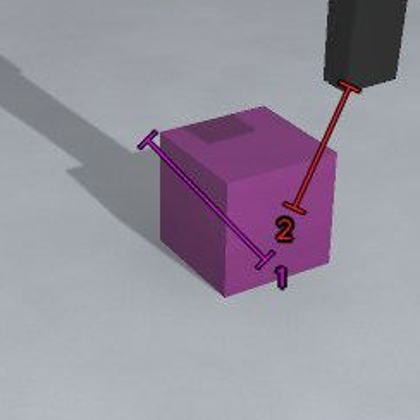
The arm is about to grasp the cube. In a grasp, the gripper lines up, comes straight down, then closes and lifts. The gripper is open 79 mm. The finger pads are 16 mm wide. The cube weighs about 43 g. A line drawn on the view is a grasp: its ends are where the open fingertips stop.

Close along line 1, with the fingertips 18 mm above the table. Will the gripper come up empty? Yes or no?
No
